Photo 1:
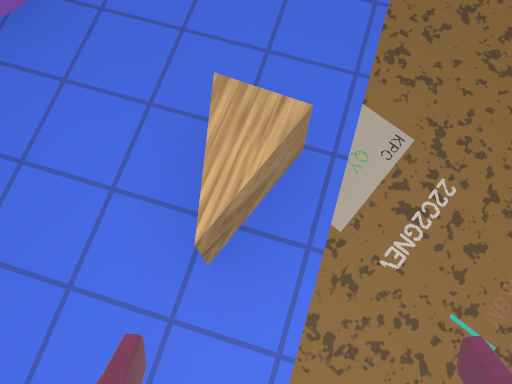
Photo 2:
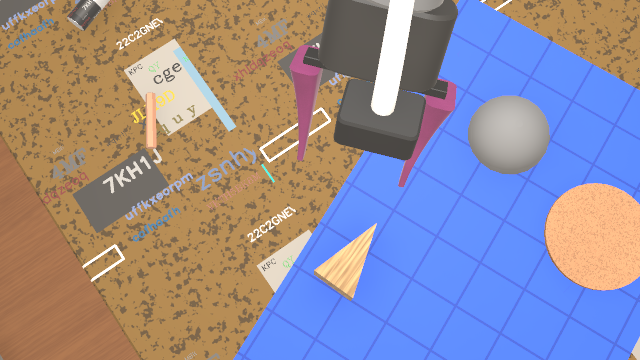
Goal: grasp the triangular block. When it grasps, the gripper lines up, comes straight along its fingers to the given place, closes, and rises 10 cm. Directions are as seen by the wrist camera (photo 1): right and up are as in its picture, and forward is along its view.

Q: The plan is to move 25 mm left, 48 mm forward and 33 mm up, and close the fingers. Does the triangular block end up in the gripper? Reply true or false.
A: true

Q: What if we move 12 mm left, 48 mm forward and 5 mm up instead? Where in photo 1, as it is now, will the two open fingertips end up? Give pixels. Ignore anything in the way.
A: (146, 286) and (361, 287)

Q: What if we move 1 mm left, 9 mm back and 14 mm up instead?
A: (129, 300) and (472, 302)

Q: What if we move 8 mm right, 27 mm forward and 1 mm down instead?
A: (194, 322) and (443, 323)

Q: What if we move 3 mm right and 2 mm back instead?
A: (156, 355) and (477, 357)
